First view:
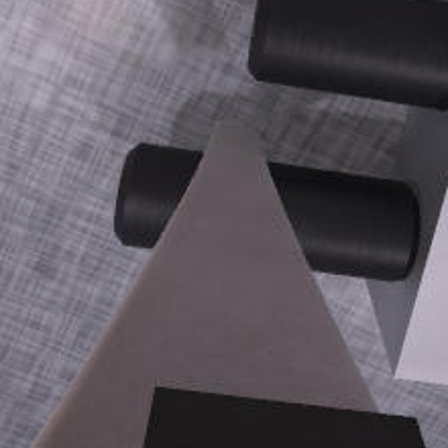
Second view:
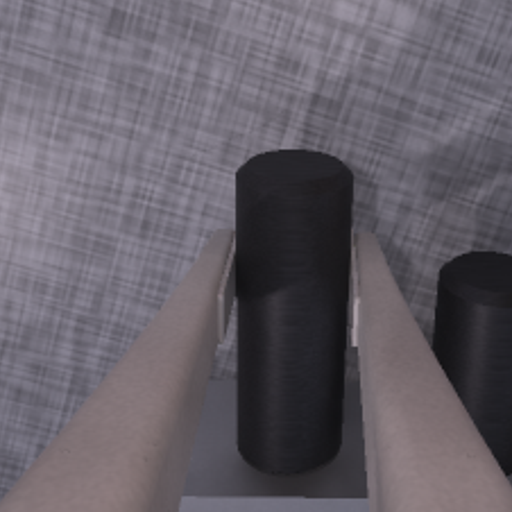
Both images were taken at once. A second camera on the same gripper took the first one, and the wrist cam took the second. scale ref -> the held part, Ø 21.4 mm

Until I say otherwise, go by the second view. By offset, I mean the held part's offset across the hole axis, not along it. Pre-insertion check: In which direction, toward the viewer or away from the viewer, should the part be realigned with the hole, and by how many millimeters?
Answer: Away from the viewer, 2 mm

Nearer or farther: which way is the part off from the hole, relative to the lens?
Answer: Nearer
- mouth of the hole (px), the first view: [405, 229]
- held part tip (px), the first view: [406, 232]
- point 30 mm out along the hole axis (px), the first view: [269, 209]
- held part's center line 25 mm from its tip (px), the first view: [292, 216]
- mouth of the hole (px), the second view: [289, 438]
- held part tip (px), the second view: [289, 443]
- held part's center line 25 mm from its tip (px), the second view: [291, 337]
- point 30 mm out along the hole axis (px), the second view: [292, 311]
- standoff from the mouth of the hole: 0 mm
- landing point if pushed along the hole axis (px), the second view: [289, 443]
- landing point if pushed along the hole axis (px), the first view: [407, 232]
